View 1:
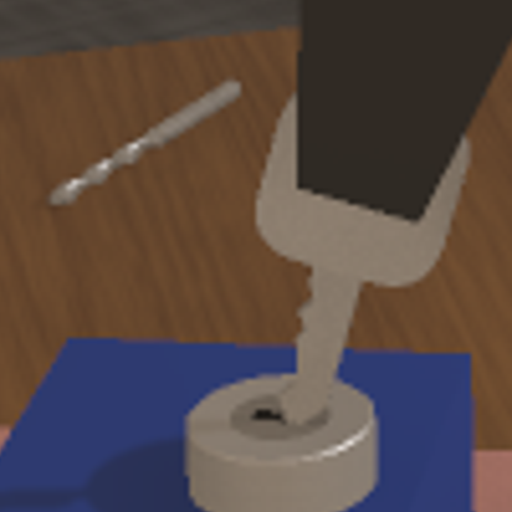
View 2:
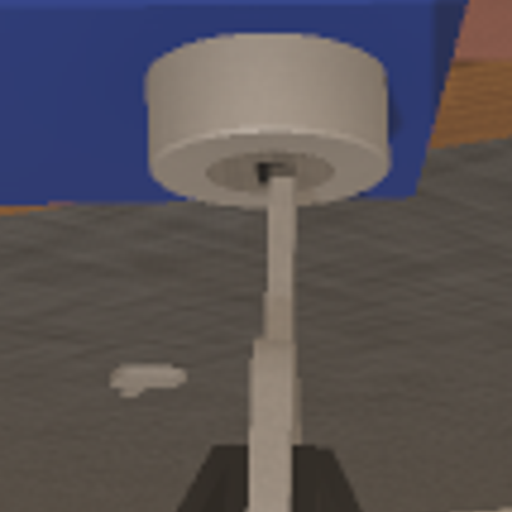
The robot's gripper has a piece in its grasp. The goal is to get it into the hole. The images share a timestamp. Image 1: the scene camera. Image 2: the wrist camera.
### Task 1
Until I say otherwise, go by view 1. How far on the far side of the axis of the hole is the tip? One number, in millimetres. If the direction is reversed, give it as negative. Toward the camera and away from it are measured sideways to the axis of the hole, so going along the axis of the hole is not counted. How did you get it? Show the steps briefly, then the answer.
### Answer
View 1: tip at [295, 418], hole at [280, 416]
View 2: tip at [284, 170], hole at [270, 173]
Let g be the gap along the axis, d the offset away from view 1's camera, and s the offset to the right in view 1
s ≈ 1.8 mm
In view 1 it looks -0.4 mm out along the axis: 0.89 g + 0.46 d = -0.4
In view 2 it looks 1.3 mm across the axis (right is positive): -0.97 d - 0.24 s = 1.3
Solving: g = 0.5 mm, d = -1.8 mm
Answer: -1.8
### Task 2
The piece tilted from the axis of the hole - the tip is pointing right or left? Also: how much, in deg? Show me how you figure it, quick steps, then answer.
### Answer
Tip at [295, 418]
20 mm back along its center line: [335, 277]
If it were straight, that would be at [289, 274]
The difference has a component of 45.4 px right
At about 8.2 px/mm, that's 45.4 / 8.2 = 5.5 mm
Its back end leans asin(5.5 / 20) = 16° that way, so its tip points left
Answer: left, 16 degrees
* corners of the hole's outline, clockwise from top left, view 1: [255, 410], [310, 412], [305, 422], [250, 420]
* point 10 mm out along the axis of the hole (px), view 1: [277, 344]
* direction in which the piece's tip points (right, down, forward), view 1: [-0.30, 0.92, 0.25]
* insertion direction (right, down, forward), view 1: [-0.02, 0.95, 0.31]
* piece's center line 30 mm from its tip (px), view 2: [277, 458]
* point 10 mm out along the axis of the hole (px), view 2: [274, 274]
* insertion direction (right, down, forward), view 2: [-0.04, -1.00, 0.01]
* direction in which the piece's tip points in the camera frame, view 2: [0.00, -0.96, 0.29]
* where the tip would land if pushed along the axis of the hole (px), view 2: [284, 165]
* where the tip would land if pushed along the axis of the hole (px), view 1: [295, 422]
